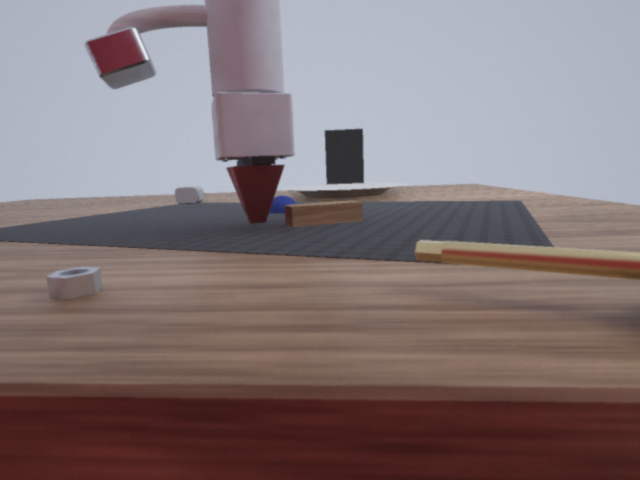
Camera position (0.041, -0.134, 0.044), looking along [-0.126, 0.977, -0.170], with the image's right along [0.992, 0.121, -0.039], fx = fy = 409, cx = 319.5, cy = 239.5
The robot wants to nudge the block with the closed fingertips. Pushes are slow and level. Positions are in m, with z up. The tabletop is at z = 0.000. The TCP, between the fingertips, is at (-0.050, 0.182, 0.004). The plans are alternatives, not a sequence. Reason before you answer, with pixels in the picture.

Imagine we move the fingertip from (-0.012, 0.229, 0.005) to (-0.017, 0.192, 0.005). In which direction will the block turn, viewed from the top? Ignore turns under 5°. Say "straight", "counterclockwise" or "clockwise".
Center of mass: (323, 213)
Path: (312, 214) to (299, 219)
Looking along the push, its line passes 0.016 m right of the center of mass.
Pushing on the right turns it counterclockwise.
Answer: counterclockwise

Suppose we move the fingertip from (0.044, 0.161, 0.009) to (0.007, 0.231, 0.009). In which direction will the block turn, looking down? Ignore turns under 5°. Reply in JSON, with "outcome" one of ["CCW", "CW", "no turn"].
Center of mass: (323, 213)
Path: (375, 217) to (333, 208)
Looking along the push, its line passes 0.017 m right of the center of mass.
Pushing on the right turns it counterclockwise.
Answer: {"outcome": "CCW"}

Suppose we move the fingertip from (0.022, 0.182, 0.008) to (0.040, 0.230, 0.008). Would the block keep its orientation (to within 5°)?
Center of mass: (323, 213)
Path: (347, 216) to (370, 209)
Looking along the push, its line passes 0.027 m right of the center of mass.
Pushing on the right turns it counterclockwise.
Answer: No

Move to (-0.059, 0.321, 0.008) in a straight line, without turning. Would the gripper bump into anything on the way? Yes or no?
Path of the gripper's tip: (257, 222) to (282, 203)
Height above the table: 0.004 m to 0.008 m
After 0.100 m, a finger hits the dome at (281, 203).
Answer: Yes

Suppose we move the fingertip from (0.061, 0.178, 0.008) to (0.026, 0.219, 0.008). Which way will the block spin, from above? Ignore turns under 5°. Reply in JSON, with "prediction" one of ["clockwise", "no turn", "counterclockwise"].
Center of mass: (323, 213)
Path: (398, 215) to (354, 210)
Looking along the push, its line passes 0.028 m right of the center of mass.
Pushing on the right turns it counterclockwise.
Answer: {"prediction": "counterclockwise"}
